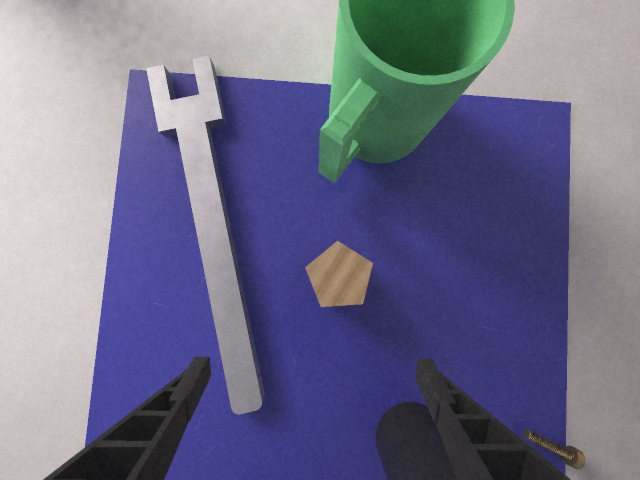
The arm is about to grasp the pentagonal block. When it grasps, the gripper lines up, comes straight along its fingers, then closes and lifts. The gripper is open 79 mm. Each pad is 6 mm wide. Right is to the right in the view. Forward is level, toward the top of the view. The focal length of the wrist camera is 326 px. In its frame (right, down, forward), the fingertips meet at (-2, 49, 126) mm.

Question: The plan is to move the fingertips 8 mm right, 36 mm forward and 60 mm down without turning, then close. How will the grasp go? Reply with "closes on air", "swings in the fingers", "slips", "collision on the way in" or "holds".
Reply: holds

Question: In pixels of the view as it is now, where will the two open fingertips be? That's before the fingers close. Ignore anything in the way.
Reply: (259, 269) and (395, 271)
